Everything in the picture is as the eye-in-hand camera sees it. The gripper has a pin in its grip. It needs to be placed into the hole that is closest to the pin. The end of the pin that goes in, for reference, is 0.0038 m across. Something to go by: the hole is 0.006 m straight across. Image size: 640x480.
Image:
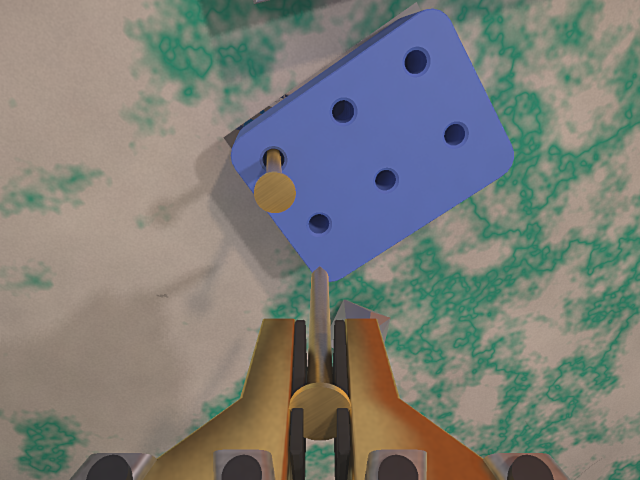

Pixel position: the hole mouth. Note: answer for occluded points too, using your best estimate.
[319, 224]
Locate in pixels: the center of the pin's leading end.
[319, 267]
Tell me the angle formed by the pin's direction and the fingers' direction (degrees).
27 degrees
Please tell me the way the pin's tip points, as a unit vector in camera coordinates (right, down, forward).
[0.00, -0.31, 0.95]
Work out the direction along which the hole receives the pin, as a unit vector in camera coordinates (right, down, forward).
[-0.10, -0.35, 0.93]
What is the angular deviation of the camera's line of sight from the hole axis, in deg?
19 degrees
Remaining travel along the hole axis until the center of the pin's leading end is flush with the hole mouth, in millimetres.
25.6 mm
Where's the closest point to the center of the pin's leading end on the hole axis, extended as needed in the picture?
[329, 259]
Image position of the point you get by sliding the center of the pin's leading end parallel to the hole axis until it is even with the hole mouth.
[311, 231]
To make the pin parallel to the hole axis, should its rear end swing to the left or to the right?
right
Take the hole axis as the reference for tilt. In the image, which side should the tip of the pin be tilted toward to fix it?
Left
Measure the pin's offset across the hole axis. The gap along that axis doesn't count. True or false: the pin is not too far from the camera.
False
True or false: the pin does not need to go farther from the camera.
True
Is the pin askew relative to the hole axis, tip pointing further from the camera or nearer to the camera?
further
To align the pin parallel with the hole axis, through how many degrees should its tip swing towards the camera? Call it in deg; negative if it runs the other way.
4
